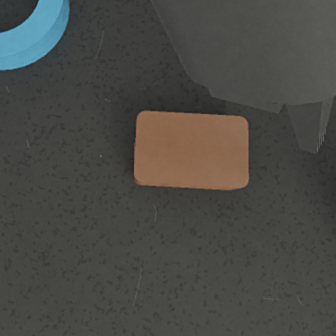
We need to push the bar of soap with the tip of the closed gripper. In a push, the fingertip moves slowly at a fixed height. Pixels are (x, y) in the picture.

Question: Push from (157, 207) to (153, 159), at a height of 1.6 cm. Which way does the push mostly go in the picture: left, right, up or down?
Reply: up

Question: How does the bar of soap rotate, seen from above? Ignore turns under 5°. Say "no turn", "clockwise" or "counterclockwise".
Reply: clockwise
